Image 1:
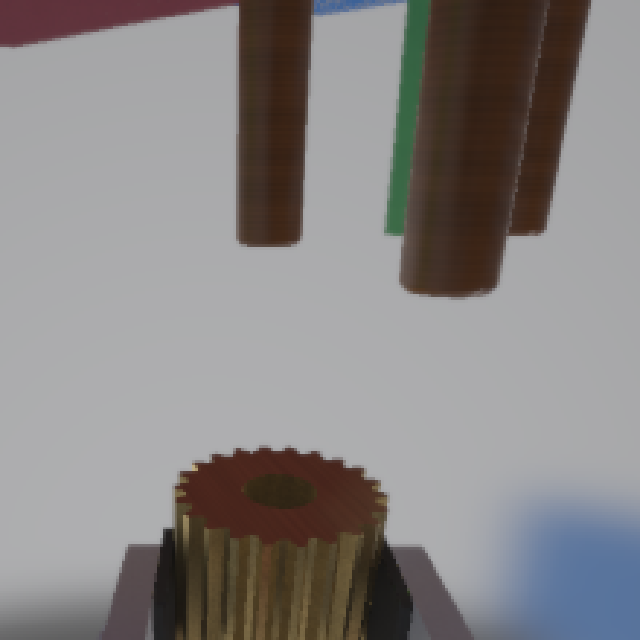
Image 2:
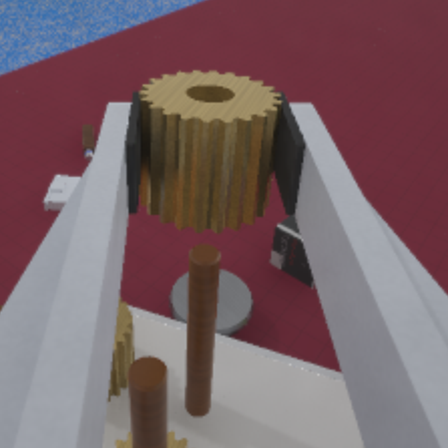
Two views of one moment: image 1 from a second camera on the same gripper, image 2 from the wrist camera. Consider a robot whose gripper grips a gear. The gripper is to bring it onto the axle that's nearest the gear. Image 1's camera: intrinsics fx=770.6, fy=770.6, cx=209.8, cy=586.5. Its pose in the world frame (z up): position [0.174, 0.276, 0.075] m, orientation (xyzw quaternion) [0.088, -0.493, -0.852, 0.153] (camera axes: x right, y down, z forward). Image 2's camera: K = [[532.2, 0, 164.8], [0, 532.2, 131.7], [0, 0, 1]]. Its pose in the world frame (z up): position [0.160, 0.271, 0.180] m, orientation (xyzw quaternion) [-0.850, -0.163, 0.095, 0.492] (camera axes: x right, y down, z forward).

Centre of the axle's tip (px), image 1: (268, 244)
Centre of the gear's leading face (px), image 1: (280, 490)
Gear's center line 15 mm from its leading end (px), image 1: (272, 588)
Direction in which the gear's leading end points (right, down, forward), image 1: [0.02, -0.82, -0.57]
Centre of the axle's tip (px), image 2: (204, 253)
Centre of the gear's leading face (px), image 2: (203, 195)
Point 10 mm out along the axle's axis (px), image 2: (206, 222)
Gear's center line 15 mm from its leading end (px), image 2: (207, 130)
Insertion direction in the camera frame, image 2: [0.00, 0.87, 0.50]
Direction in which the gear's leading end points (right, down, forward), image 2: [-0.03, 0.90, 0.43]
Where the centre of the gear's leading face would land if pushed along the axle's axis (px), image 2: (199, 288)
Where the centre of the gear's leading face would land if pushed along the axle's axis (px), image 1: (291, 257)

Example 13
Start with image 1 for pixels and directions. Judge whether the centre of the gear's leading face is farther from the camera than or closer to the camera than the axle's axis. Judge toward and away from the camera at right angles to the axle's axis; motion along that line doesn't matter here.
Closer

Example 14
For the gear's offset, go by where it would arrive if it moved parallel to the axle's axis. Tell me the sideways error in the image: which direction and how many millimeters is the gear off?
Right, 3 mm

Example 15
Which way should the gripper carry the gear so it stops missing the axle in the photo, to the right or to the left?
It should carry it to the left.

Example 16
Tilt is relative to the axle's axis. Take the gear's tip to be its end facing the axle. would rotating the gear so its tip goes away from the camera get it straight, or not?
yes

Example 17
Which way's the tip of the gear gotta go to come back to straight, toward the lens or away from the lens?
Away
